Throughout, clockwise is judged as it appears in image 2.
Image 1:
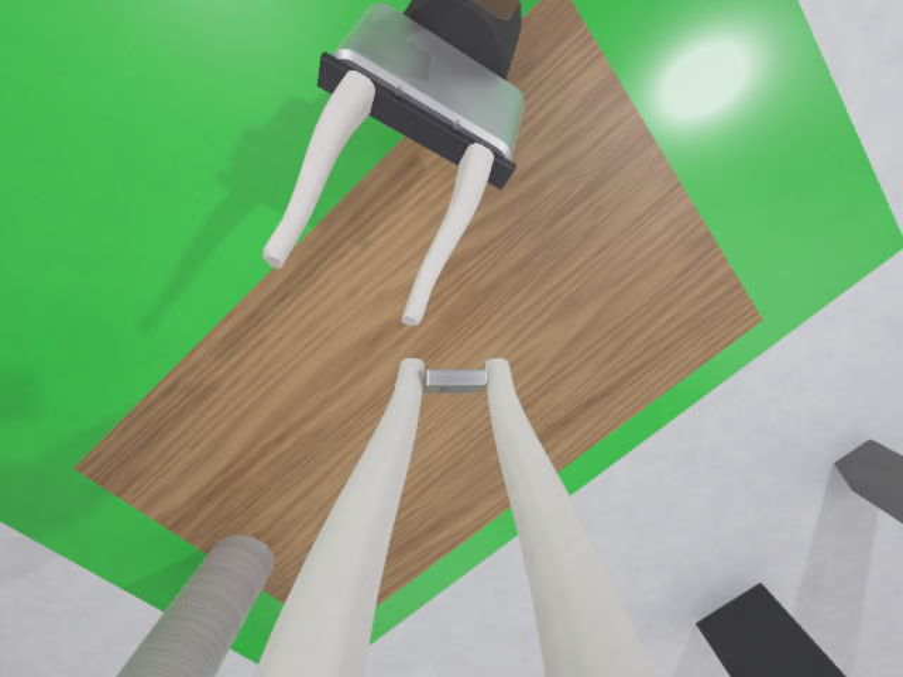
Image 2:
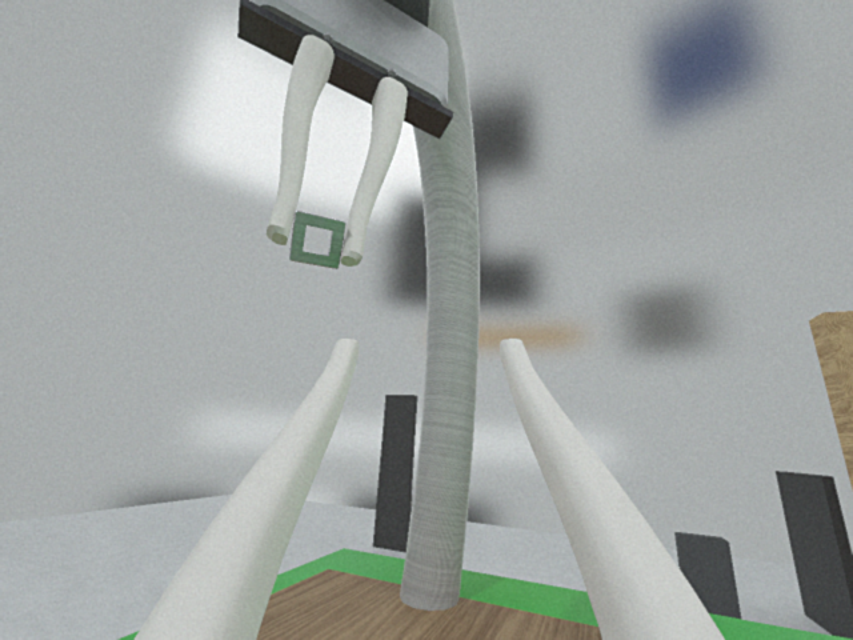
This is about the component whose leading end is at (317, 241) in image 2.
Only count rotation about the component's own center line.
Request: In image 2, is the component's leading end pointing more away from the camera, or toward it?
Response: Toward

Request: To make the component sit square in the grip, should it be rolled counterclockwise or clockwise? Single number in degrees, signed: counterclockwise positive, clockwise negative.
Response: -7.3
